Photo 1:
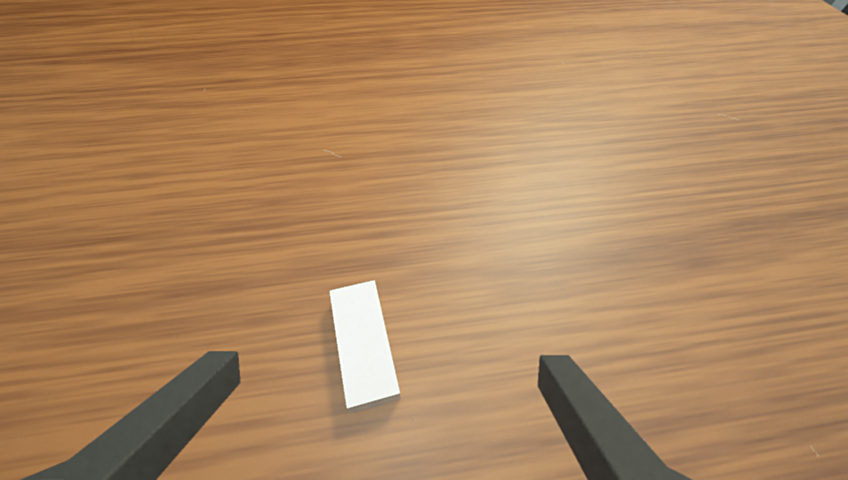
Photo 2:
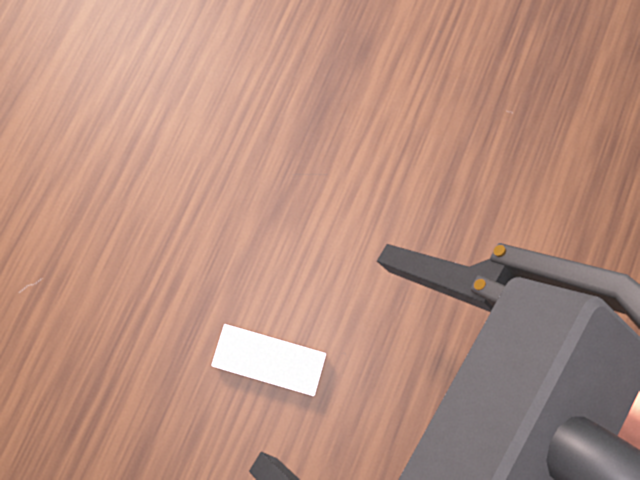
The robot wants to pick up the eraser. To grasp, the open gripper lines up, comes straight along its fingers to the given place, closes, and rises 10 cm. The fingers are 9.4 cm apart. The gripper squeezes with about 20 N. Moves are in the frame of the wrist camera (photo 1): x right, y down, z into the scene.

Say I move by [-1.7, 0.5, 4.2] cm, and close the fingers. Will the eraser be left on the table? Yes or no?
No
